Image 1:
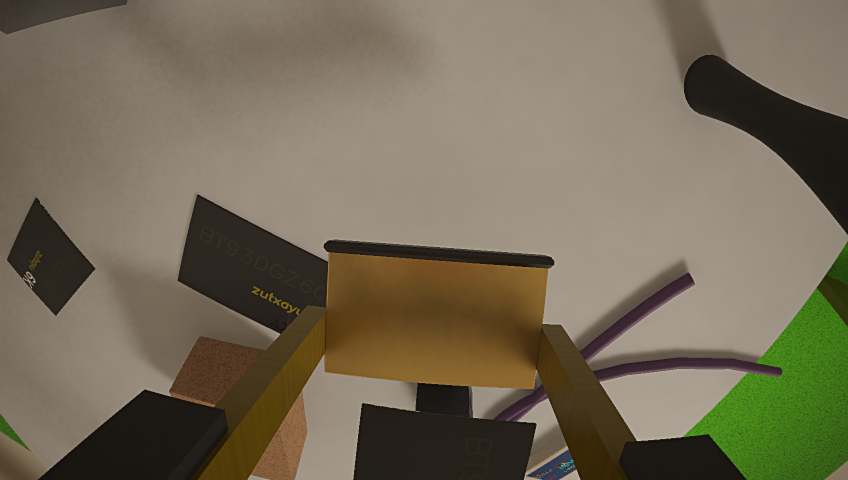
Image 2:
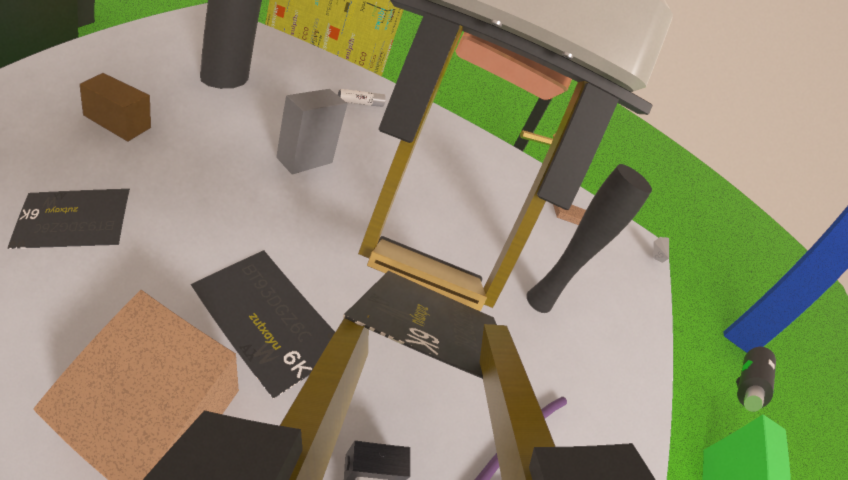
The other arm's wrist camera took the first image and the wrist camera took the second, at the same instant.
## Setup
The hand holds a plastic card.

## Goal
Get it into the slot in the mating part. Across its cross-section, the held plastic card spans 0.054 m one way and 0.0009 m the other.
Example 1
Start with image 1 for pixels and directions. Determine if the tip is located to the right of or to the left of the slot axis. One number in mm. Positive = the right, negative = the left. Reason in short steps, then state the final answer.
Tip at [450, 415], slot at [429, 379]
Gap along the axis ≈ 11.5 mm
Pushed straight in, it lands at [454, 380]
Its miss has a component of 25.2 px to the right
Scale that way ≈ 3.41 px/mm
Offset = 25.2 / 3.41 = 7.4 mm
Answer: 7.4
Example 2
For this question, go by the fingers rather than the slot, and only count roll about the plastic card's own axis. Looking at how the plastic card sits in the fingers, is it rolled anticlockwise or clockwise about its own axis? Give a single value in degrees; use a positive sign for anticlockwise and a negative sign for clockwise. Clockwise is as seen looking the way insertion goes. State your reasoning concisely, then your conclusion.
Across its tip, its midline runs from [366, 403] to [532, 422]
Square in the fingers, that would run from [374, 395] to [534, 433]
So it's rolled about 20° clockwise
Answer: -20
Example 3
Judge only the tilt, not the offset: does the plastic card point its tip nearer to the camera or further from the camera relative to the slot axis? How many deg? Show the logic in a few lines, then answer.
Tip at [450, 415]
20 mm back along its center line: [440, 472]
If it were straight, that would be at [444, 469]
The difference has a component of 2.9 px nearer to the camera
At about 1.65 px/mm, that's 2.9 / 1.65 = 1.8 mm
Its rear end leans asin(1.8 / 20) = 5° that way, so its tip points further from the camera
Answer: 5° further
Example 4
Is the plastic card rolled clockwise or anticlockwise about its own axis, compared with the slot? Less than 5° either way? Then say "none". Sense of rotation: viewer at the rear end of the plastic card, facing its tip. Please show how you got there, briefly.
Across its tip, its midline runs from [366, 403] to [532, 422]
Matched to the slot, that would run from [366, 403] to [532, 423]
So it's rolled about 1° clockwise
Answer: none
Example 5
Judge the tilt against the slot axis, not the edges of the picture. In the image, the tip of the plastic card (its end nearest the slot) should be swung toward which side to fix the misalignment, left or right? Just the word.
left
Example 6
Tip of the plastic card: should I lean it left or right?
Left.
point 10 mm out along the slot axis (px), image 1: [426, 409]
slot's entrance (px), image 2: [427, 282]
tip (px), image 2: [441, 294]
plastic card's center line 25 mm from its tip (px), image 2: [439, 306]
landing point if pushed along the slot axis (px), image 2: [440, 288]
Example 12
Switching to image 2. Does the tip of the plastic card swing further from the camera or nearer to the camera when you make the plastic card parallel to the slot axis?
nearer
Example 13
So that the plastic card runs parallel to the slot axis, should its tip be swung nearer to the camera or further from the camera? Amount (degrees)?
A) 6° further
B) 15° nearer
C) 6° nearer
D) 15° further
C
